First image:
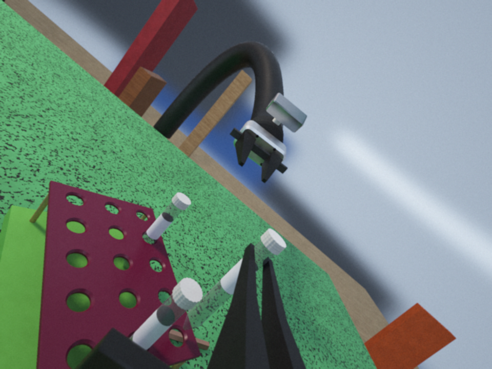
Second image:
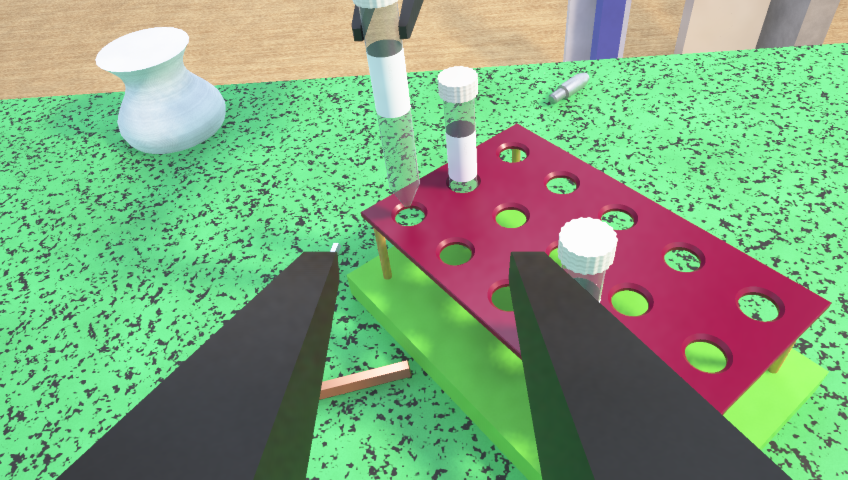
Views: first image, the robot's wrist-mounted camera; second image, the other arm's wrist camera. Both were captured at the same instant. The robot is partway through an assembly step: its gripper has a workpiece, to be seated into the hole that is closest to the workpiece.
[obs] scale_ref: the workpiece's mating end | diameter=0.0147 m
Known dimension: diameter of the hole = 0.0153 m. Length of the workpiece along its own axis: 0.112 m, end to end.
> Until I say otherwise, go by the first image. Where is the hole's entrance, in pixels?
(178, 335)

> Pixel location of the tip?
(184, 327)

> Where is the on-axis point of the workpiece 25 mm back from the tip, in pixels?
(203, 309)

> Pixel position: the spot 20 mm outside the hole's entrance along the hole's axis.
(193, 321)

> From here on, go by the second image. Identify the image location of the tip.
(407, 204)

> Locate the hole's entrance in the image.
(409, 213)

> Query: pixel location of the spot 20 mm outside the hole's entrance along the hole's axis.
(404, 182)

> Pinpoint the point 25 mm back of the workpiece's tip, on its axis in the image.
(401, 164)

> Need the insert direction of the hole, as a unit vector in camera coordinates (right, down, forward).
[0.09, 0.70, 0.71]

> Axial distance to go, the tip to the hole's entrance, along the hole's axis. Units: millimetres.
8.0 mm

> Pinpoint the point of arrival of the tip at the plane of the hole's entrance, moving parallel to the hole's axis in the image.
(409, 216)

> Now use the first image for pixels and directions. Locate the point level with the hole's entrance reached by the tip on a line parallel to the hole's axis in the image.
(178, 333)

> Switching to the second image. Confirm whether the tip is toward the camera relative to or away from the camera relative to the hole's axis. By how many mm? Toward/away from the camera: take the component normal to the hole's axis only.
2.2 mm toward

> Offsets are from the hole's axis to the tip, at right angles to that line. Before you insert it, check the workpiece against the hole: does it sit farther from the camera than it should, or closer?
Closer
